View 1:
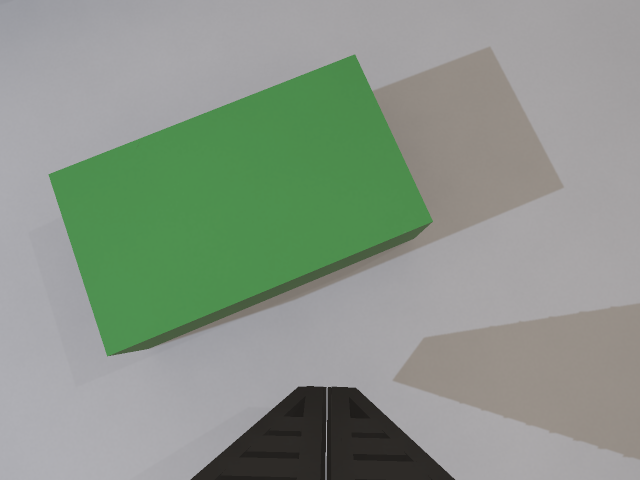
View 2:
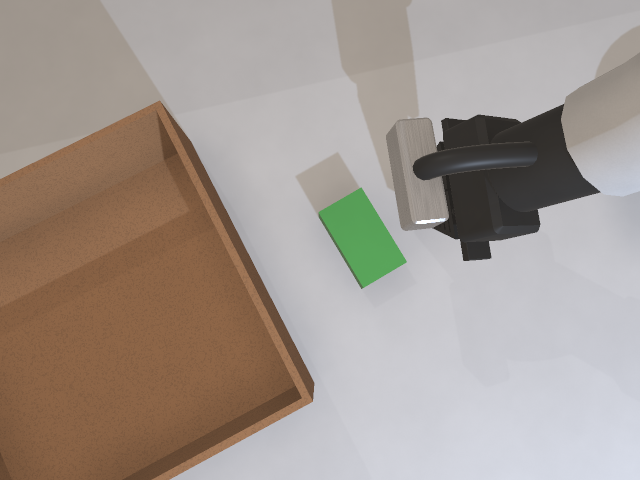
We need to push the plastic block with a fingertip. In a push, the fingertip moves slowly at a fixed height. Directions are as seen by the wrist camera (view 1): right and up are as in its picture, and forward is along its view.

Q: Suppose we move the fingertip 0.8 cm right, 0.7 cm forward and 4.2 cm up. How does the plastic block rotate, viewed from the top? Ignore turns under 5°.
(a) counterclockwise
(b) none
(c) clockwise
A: a

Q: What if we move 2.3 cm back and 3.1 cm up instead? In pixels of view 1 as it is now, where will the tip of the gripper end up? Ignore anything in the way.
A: (329, 256)

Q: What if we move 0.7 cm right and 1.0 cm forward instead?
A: (355, 387)

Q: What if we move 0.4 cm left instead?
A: (305, 404)
